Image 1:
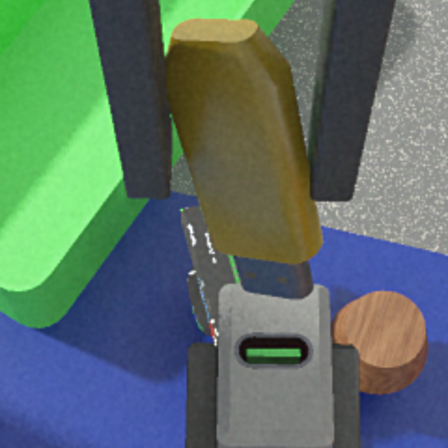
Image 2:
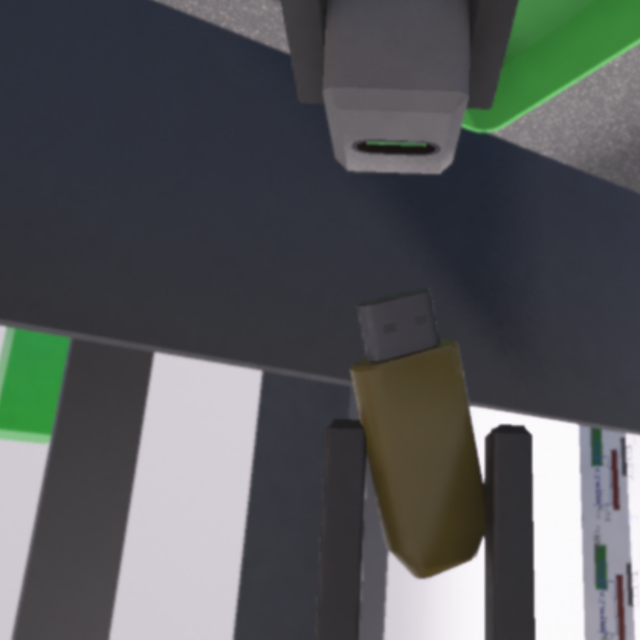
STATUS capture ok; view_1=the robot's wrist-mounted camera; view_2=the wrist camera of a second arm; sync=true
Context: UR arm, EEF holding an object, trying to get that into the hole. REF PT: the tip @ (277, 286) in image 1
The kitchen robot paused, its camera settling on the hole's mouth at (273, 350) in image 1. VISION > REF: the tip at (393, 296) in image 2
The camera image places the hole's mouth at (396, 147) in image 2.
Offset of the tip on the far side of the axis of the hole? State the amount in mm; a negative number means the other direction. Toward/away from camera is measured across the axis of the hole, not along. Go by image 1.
-1.6
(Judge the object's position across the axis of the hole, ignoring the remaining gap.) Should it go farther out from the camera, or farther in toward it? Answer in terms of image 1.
Farther out from the camera, 1.6 mm.
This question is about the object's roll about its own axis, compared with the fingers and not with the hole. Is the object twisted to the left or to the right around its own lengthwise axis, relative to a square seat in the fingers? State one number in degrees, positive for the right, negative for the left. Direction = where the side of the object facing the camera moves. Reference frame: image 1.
-24
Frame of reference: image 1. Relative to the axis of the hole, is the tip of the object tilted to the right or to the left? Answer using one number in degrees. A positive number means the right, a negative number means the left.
+14
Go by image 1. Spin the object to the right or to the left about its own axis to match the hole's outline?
Right
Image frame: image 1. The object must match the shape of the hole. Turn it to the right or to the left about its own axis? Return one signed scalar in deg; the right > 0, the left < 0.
+22
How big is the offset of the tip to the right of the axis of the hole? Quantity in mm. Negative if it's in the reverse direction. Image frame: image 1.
-0.2
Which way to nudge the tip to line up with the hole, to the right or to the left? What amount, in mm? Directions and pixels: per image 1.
0.2 mm right
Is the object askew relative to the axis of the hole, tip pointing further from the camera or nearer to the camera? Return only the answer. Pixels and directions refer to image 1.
Nearer
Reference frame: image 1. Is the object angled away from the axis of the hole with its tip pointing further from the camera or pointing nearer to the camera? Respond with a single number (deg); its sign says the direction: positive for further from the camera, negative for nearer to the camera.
-14
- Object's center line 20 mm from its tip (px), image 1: (253, 190)
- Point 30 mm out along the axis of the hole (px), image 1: (280, 264)
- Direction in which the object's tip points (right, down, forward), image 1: [0.21, 0.61, 0.76]
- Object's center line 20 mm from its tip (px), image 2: (416, 414)
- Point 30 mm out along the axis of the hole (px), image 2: (390, 323)
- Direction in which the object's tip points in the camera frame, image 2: [-0.18, -0.98, -0.09]
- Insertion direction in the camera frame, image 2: [0.03, -0.98, 0.18]
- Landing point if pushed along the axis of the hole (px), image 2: (398, 144)
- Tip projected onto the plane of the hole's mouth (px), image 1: (271, 357)
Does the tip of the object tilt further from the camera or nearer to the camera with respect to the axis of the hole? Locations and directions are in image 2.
Nearer
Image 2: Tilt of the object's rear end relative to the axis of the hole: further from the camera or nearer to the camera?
Further
